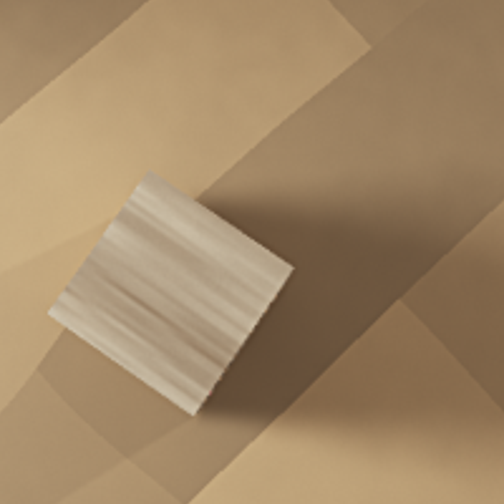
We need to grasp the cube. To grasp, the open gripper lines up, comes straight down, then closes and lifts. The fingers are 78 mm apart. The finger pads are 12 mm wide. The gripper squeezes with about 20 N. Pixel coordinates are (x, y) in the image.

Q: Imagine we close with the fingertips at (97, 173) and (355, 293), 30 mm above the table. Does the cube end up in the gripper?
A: Yes
